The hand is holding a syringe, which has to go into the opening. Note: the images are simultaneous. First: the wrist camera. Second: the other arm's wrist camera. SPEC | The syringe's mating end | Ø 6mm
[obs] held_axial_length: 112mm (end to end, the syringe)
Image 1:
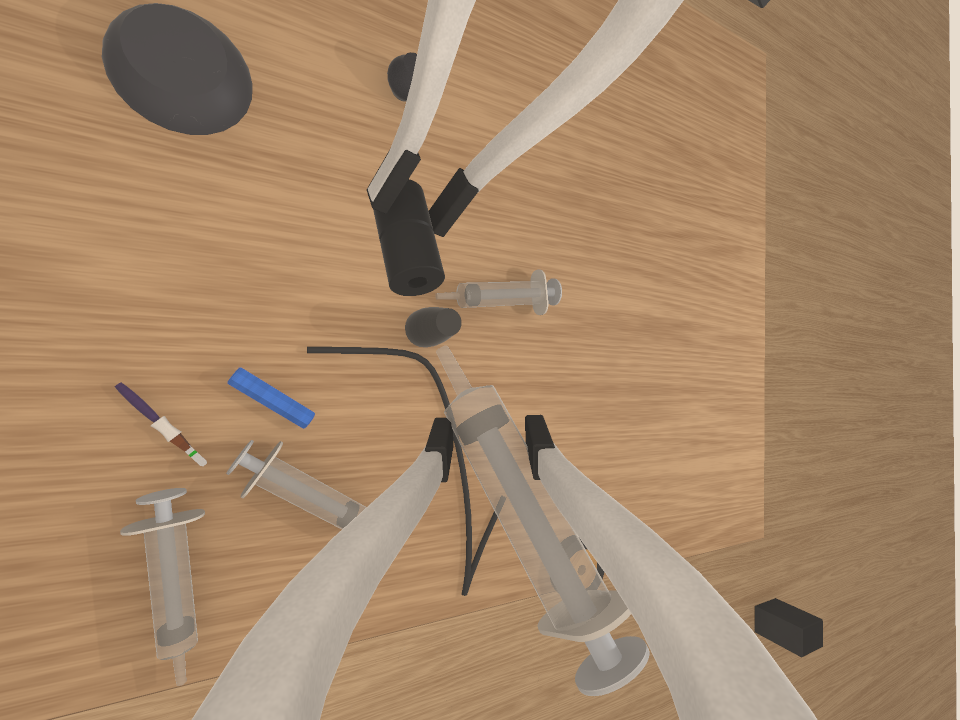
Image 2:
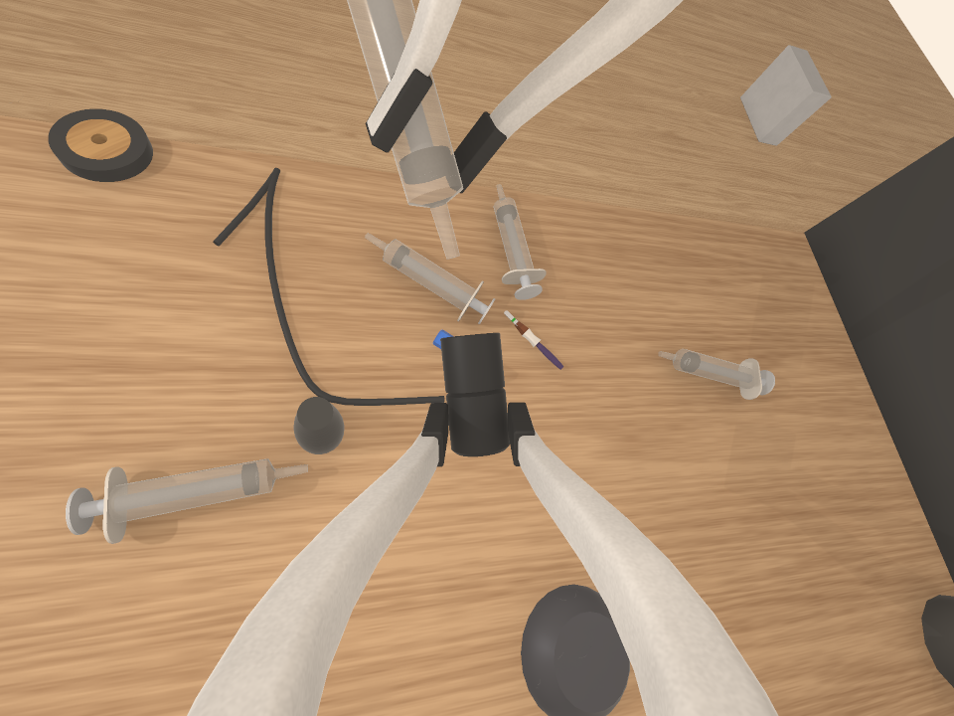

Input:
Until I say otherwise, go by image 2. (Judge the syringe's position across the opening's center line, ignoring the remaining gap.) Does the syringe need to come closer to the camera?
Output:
No.
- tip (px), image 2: [453, 257]

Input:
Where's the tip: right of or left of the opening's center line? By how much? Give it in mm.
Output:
3.2 mm left

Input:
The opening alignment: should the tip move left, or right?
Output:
right
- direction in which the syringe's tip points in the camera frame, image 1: [-0.47, -0.84, 0.26]
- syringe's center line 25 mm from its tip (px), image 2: [432, 184]

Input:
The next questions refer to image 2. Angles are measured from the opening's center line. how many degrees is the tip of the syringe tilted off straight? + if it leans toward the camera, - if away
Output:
-9°

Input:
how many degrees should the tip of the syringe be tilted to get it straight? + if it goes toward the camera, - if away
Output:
+9°
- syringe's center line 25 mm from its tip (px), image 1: [474, 409]
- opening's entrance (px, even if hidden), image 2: [470, 335]

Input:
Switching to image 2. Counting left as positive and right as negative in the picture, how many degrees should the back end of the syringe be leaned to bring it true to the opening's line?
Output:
-11°

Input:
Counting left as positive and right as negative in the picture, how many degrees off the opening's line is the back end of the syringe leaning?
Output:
11°
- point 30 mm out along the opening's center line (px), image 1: [434, 355]
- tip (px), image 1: [441, 349]
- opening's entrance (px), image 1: [417, 282]
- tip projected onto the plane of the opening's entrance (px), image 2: [461, 336]
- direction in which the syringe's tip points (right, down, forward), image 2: [0.27, 0.94, 0.19]
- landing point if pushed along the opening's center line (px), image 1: [426, 282]
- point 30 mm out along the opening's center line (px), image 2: [461, 250]

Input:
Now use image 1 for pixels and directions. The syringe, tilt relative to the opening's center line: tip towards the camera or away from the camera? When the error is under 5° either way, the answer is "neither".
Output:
neither

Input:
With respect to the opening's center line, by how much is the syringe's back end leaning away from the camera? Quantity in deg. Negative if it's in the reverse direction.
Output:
0
